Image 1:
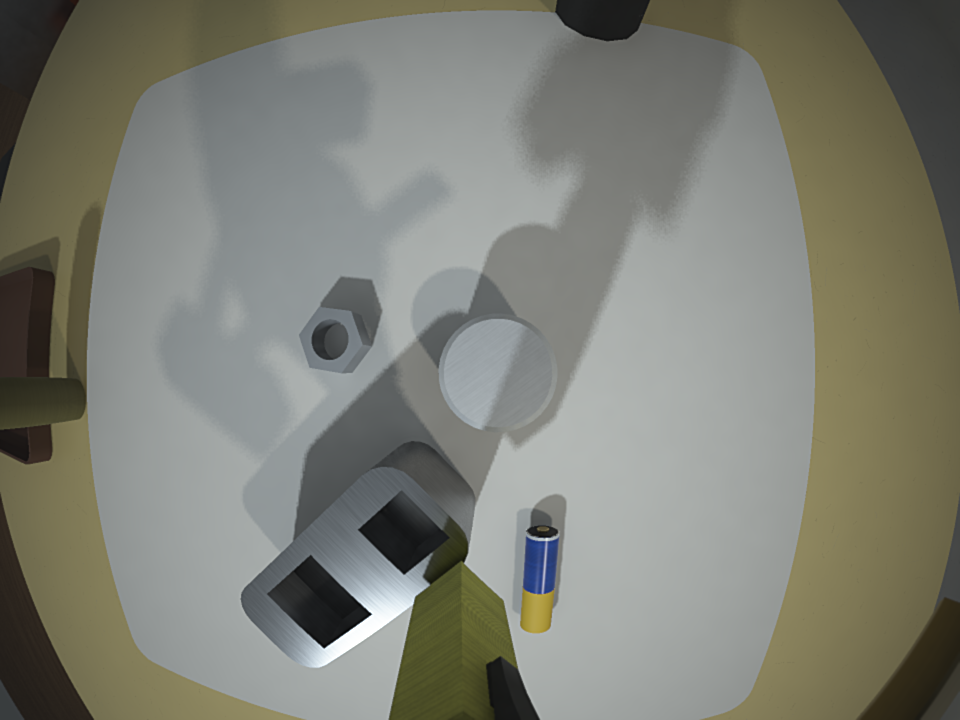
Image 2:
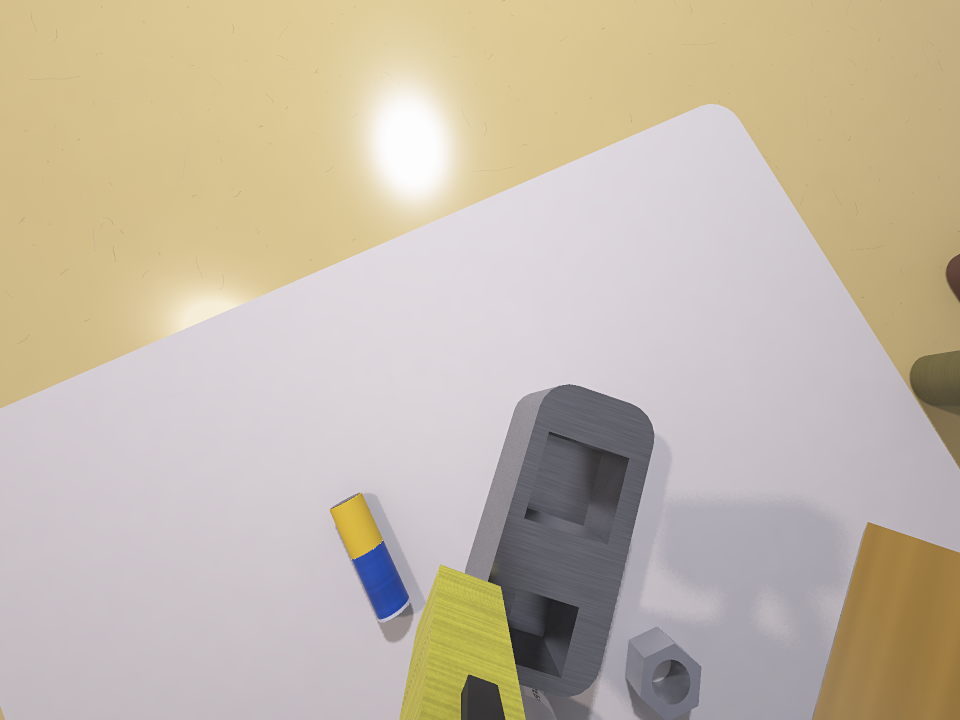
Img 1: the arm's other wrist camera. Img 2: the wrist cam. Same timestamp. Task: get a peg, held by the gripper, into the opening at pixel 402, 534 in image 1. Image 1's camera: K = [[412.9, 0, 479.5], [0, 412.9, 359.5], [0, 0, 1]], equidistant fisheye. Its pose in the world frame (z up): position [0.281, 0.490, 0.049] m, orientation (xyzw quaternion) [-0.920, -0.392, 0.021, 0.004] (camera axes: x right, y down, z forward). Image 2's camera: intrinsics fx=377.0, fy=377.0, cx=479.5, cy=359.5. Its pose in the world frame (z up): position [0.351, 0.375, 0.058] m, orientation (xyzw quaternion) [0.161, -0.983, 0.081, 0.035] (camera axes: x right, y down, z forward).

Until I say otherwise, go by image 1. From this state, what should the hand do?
Swing the peg's back end 3.6 degrees left and 4.0 degrees to the far side, pivoting on its leading end. Turn it 2.0 degrees counterclockwise, as seen from its back end. Move the peg 24.1 mm left and 15.1 mm to the near side. Then push it straight in.
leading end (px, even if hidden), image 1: [459, 598]
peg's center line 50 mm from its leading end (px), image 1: [459, 697]
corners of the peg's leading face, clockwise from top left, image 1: [417, 595], [461, 562], [501, 599], [457, 631]
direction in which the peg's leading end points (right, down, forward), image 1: [-0.04, 0.07, 1.00]
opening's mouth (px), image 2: [539, 632]
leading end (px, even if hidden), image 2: [459, 606]
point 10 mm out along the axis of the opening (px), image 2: [547, 651]
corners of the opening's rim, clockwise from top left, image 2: [517, 588], [579, 607], [561, 678], [497, 658]
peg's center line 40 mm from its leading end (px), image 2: [457, 716]
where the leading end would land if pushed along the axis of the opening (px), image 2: [458, 601]
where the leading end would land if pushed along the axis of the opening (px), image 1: [460, 593]
